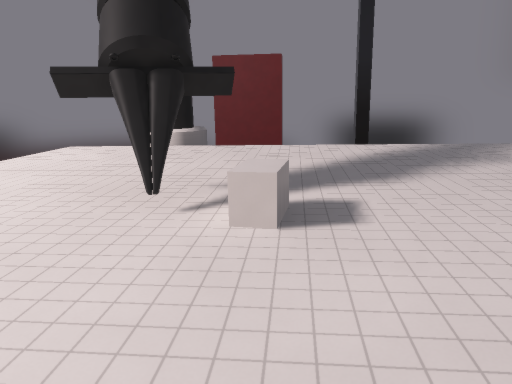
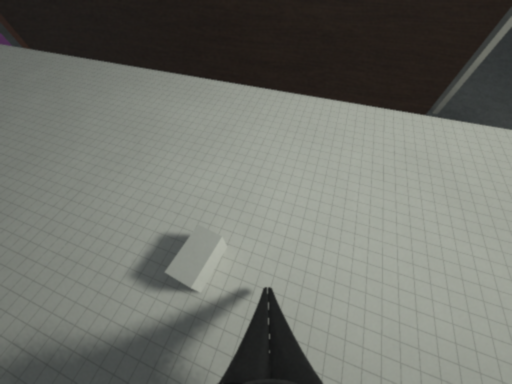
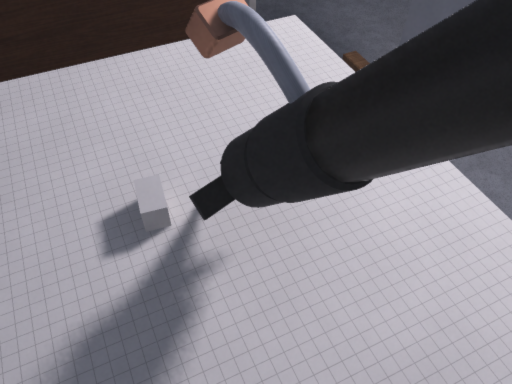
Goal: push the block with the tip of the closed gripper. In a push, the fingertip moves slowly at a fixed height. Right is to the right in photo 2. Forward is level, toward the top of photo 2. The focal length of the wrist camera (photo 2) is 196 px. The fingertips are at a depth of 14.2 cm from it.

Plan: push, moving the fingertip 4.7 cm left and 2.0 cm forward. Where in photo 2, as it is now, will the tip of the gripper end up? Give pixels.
(207, 261)

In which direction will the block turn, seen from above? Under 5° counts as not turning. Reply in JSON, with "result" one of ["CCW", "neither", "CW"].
{"result": "neither"}

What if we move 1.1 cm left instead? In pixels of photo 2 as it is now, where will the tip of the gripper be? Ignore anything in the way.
(252, 289)

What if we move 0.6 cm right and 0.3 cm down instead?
(275, 289)
